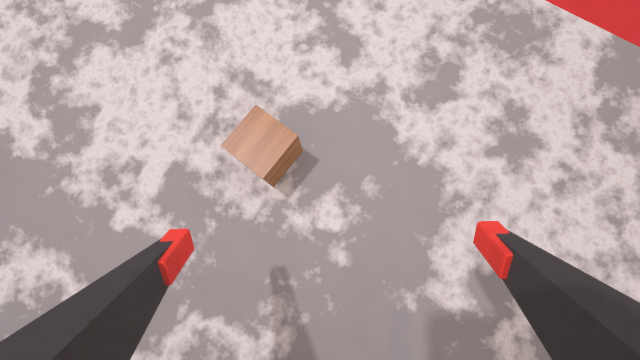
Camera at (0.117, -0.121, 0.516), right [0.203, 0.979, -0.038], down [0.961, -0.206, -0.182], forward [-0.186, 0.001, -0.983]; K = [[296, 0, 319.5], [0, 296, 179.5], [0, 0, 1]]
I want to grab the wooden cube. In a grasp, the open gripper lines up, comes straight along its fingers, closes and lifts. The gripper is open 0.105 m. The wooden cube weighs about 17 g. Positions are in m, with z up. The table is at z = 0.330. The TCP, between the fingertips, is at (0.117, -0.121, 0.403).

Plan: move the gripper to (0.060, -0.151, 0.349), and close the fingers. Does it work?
Yes
